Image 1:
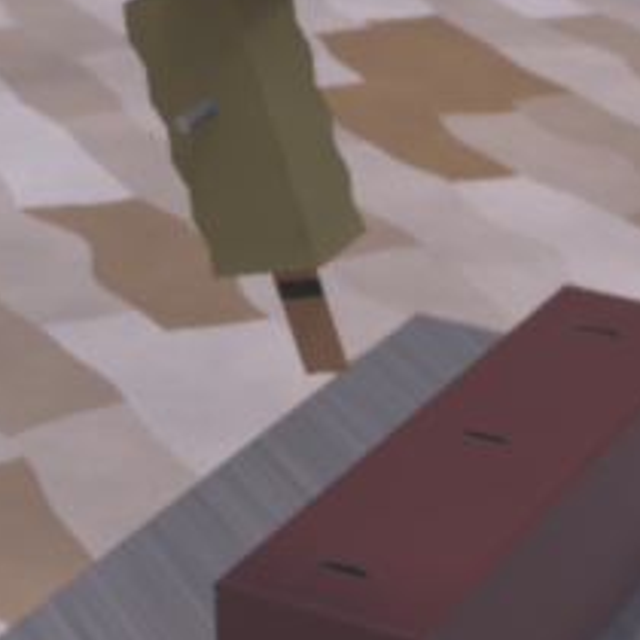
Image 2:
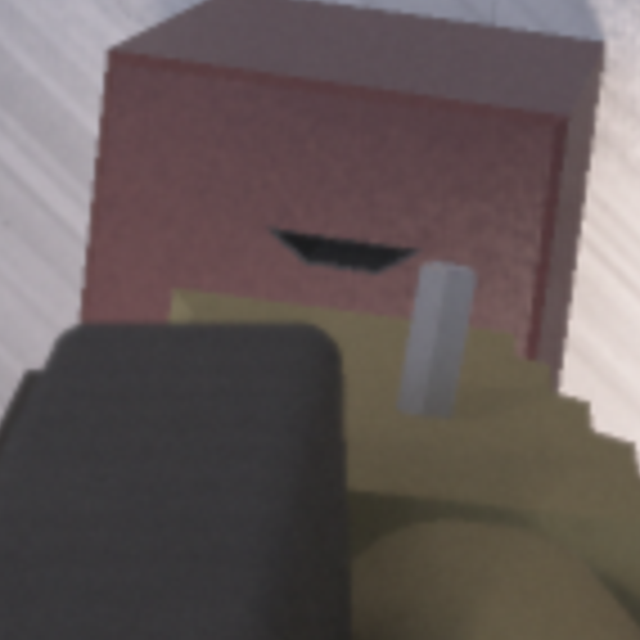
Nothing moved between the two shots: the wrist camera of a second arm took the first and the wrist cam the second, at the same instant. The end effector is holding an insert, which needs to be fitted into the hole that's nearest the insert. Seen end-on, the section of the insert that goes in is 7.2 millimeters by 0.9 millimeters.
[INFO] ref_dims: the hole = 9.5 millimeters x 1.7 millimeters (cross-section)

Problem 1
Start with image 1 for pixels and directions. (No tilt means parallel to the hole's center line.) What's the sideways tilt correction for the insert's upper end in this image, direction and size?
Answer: Right, 18°
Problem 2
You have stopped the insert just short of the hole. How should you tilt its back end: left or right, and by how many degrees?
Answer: Right, 18°
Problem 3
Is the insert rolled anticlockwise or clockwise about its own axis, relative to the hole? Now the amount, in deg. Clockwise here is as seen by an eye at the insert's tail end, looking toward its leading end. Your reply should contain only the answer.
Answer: Clockwise, 3°
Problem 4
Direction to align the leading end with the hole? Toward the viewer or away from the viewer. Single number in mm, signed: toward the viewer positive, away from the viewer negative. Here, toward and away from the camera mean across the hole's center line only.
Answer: 0.2
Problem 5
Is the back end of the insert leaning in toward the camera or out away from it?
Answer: away
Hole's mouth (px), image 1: (342,566)
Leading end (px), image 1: (329,371)
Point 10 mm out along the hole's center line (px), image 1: (343,502)
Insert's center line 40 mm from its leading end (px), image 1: (227,64)
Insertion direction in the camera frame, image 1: [-0.05, 0.79, 0.61]
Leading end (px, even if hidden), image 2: (285,359)
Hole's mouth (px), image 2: (342,254)
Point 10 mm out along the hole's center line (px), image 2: (315,288)
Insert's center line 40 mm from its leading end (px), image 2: (414,569)
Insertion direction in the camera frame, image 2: [0.07, -0.14, 0.99]
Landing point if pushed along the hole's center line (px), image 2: (370,247)
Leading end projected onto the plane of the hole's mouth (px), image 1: (328,565)
